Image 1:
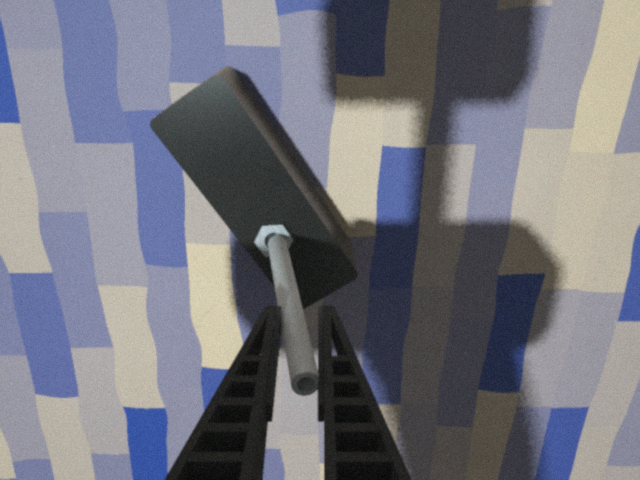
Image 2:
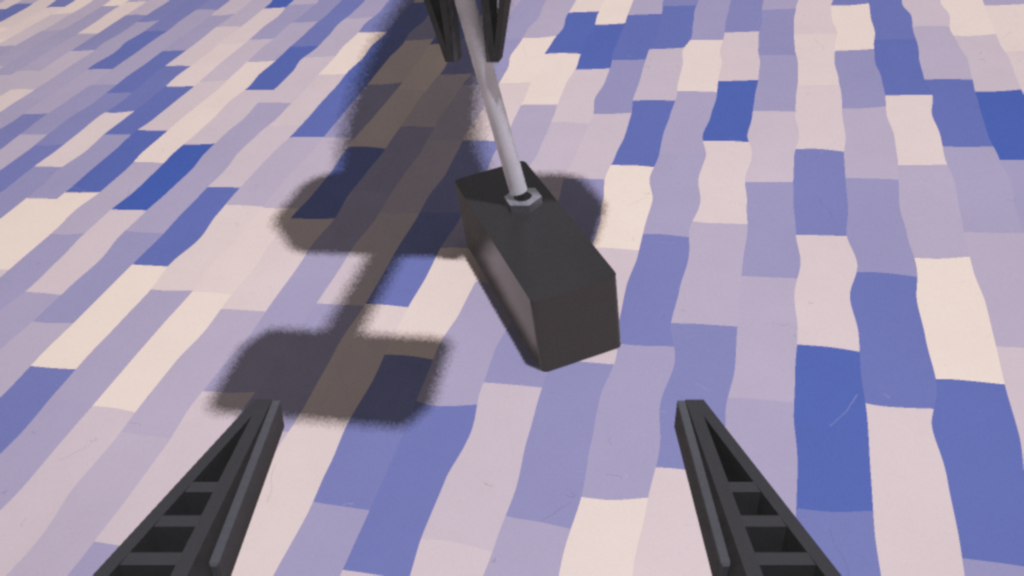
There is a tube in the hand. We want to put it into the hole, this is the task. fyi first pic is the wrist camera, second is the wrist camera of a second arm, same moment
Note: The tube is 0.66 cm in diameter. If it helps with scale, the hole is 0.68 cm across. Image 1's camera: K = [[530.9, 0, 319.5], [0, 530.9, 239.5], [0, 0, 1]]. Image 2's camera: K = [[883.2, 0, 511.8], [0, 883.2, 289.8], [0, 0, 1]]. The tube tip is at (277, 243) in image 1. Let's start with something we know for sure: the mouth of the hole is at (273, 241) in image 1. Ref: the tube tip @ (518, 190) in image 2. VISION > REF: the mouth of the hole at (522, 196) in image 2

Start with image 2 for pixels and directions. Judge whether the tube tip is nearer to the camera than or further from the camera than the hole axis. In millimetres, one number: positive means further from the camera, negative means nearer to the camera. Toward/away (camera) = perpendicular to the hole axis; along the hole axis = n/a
0.4
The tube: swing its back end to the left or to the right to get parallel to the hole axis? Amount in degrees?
7 degrees right
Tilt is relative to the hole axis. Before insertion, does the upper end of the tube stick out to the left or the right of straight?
left
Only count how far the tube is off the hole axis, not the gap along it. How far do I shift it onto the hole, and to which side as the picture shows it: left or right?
1.3 mm to the right
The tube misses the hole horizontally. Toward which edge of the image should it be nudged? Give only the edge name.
right
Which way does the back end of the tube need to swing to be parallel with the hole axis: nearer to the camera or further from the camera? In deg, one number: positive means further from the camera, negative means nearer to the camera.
-1
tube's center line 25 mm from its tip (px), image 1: (283, 274)
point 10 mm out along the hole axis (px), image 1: (272, 252)
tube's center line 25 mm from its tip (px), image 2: (501, 130)
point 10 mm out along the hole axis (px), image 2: (519, 172)
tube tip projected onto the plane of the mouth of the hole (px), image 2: (519, 196)
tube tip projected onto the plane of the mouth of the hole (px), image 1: (277, 241)
